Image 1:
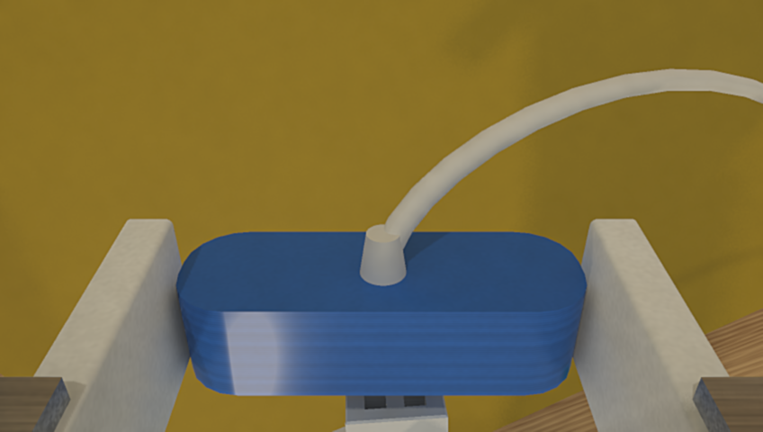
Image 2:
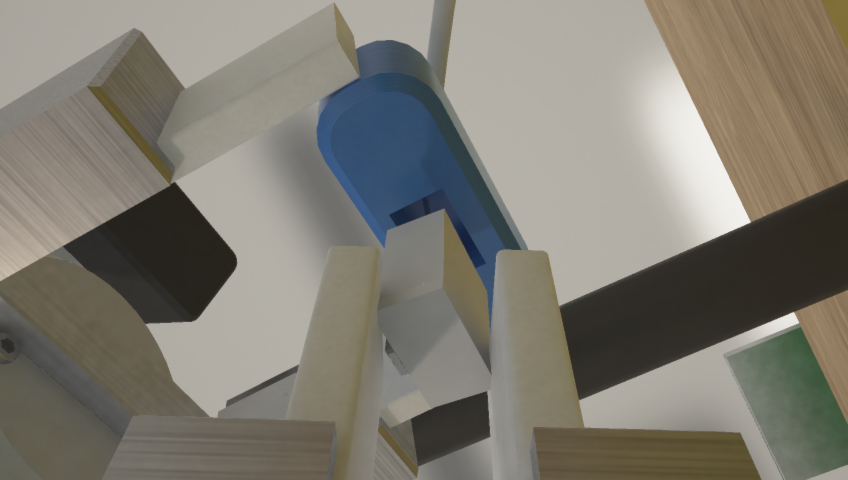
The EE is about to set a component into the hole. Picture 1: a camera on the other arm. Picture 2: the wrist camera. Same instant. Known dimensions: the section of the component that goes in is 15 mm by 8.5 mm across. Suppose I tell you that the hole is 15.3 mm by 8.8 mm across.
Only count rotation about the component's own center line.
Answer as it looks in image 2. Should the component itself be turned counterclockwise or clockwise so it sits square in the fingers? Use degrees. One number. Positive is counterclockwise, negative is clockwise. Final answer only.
-25.4
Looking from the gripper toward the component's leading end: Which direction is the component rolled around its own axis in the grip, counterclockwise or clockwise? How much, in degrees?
25.4° counterclockwise
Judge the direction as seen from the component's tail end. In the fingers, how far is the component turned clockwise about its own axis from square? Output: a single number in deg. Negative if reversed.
-25.4
